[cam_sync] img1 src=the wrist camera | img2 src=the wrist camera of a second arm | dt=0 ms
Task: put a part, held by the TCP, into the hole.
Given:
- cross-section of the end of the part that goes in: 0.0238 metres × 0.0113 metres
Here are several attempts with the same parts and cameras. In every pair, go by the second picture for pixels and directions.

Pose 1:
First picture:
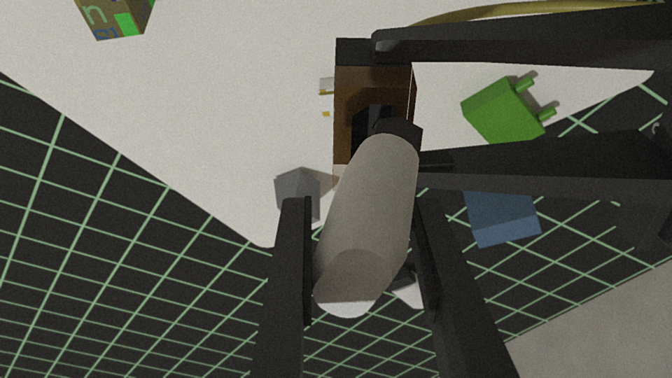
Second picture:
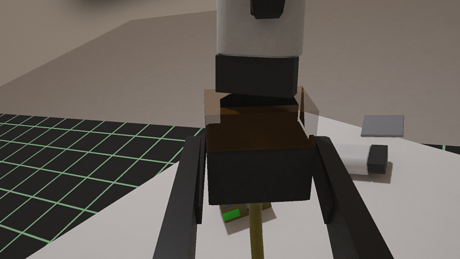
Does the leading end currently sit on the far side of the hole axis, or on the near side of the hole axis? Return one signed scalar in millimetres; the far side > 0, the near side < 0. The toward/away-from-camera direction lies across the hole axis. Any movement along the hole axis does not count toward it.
-2.8
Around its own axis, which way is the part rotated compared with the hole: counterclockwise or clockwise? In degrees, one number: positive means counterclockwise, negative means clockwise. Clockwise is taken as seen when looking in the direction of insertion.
-25.0
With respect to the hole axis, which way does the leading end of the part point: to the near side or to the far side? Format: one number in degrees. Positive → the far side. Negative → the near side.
-10.1
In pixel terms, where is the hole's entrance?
(257, 99)

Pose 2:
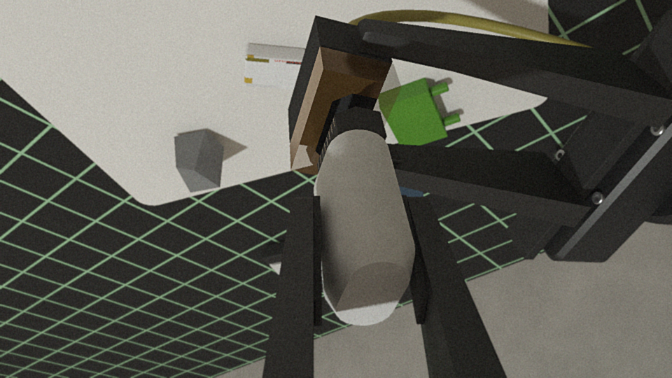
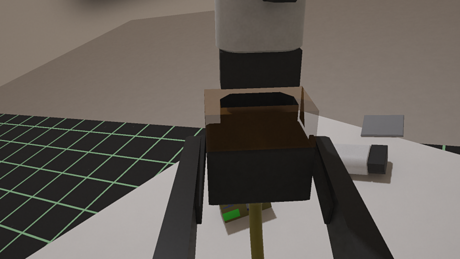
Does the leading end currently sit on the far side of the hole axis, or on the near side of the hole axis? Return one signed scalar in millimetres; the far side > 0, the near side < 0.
0.0
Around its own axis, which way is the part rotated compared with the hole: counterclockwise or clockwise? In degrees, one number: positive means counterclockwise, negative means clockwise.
0.0
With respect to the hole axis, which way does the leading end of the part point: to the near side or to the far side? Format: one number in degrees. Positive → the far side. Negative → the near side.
0.0
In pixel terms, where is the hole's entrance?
(257, 99)

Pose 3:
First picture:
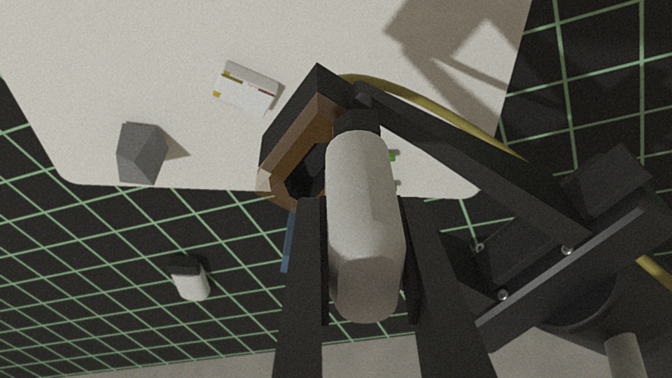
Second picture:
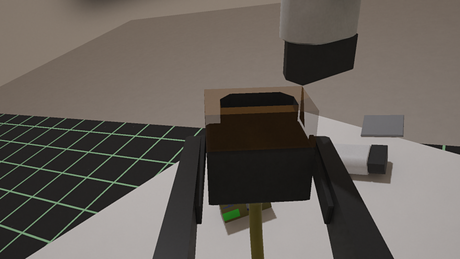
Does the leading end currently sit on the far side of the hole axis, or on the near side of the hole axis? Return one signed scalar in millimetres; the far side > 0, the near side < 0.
3.4
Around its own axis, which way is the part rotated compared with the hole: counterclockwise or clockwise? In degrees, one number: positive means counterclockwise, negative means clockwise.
34.7
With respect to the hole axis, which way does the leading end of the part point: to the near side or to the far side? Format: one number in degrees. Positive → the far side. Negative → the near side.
0.0
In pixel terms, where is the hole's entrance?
(257, 99)

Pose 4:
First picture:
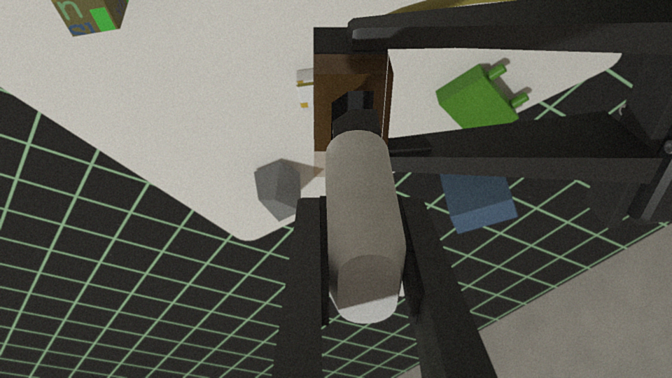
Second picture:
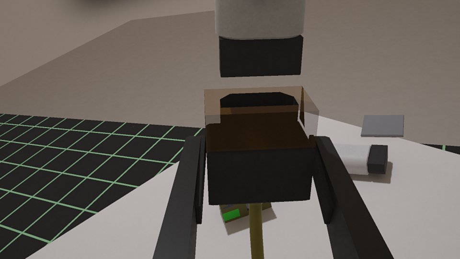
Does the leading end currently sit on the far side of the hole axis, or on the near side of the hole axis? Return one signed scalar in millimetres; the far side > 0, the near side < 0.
0.0
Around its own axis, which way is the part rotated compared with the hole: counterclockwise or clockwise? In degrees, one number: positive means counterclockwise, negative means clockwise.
0.0
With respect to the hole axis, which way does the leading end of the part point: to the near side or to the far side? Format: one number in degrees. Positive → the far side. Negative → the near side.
0.0
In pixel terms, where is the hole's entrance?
(257, 99)

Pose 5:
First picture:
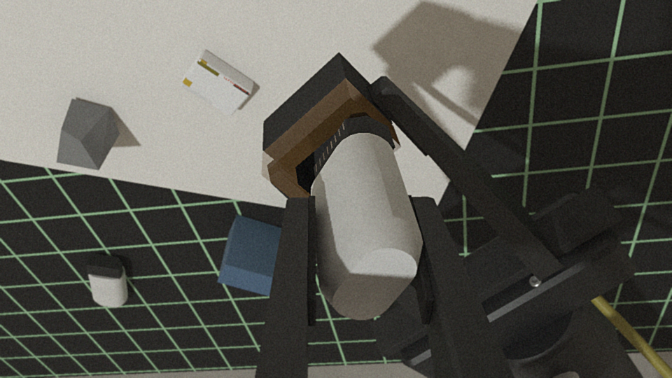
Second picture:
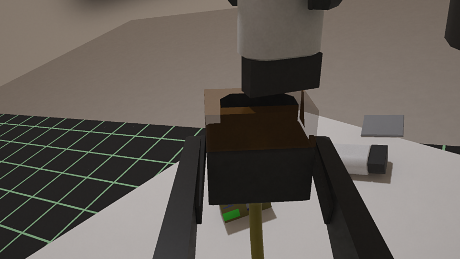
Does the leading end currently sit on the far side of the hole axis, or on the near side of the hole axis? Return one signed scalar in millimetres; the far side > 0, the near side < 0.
2.0
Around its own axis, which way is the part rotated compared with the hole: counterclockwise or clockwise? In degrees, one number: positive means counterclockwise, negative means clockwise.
16.8
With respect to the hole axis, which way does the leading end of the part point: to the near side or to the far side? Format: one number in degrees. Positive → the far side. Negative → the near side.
0.0
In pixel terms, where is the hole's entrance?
(257, 99)
